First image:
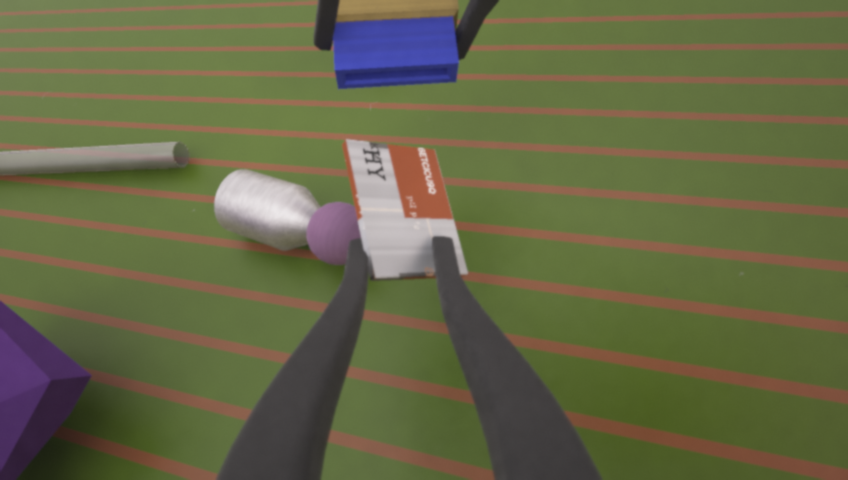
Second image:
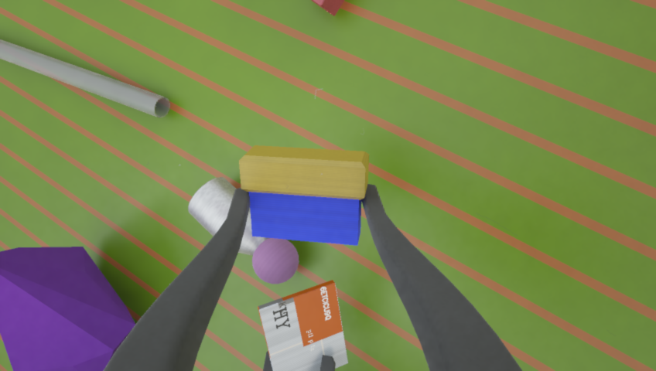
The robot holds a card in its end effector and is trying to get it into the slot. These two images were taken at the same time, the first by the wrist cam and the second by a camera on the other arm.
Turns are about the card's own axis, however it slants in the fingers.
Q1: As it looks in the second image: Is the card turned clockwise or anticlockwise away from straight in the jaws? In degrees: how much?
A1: Anticlockwise, 32 deg

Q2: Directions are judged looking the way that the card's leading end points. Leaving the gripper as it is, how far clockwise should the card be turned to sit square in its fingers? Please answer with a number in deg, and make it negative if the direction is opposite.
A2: -32

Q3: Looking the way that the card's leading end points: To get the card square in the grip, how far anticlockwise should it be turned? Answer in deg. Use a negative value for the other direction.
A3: +32

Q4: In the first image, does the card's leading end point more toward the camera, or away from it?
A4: Away
